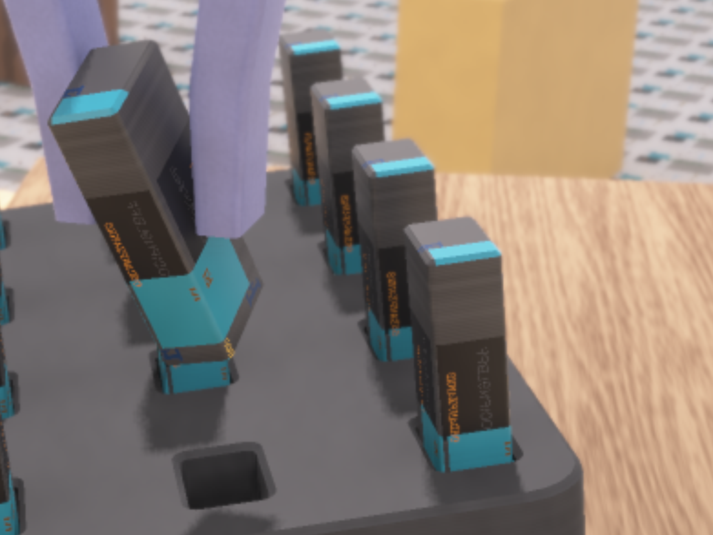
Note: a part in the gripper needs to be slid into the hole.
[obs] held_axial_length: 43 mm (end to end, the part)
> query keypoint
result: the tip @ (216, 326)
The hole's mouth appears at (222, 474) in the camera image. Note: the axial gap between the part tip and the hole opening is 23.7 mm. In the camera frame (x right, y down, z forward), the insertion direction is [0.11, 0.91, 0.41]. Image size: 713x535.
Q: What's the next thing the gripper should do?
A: Tilt the part's back end 15° right and 14° farther from the camera, pivoting on its tip. Turn it 29° counterclockwise, as seen from its back end. Move the part 1.7 mm left. Then push it straight in.
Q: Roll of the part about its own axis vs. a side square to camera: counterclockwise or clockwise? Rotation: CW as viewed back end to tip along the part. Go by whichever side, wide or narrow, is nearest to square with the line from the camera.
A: Clockwise
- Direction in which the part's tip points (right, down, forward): [0.36, 0.73, 0.59]
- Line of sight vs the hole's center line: 64°
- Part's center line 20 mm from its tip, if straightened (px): (201, 194)
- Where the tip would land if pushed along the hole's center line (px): (234, 472)
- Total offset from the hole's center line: 1.8 mm
